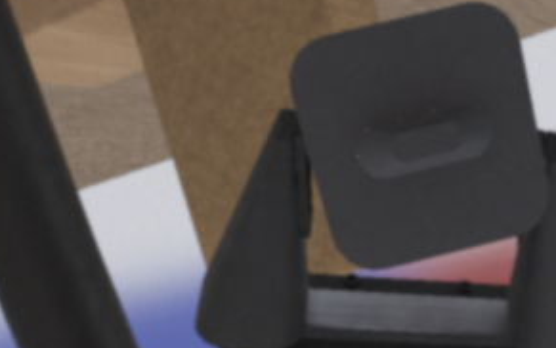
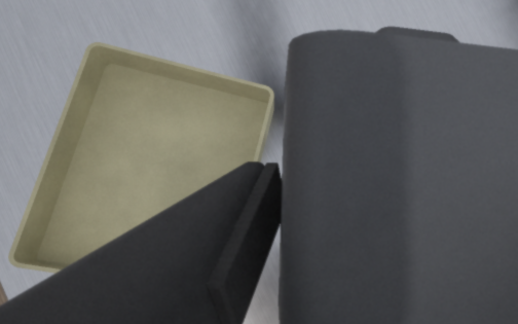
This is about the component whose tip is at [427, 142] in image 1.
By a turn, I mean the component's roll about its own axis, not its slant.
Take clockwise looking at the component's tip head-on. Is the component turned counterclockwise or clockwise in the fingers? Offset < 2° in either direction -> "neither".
counterclockwise
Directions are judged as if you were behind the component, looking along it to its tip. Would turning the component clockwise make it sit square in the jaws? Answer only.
no
